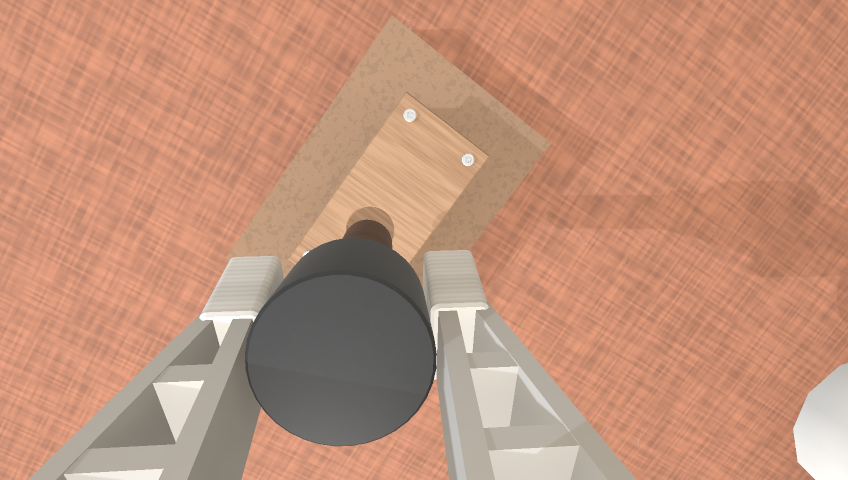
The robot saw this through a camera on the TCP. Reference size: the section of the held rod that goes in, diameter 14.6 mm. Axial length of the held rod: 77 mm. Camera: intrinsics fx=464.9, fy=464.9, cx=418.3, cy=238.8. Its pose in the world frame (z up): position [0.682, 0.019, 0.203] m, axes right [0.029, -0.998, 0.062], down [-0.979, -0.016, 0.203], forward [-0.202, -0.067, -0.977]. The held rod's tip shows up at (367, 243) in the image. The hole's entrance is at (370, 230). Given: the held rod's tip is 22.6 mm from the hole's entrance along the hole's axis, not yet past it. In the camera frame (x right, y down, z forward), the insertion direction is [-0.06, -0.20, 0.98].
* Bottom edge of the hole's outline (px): (371, 252)
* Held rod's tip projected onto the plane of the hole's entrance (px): (370, 229)
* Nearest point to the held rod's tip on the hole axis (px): (367, 243)
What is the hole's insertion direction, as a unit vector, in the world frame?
[0.00, 0.00, -1.00]
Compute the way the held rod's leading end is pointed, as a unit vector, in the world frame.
[0.00, 0.00, -1.00]
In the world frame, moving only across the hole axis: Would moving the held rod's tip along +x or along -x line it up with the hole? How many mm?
0.0 mm
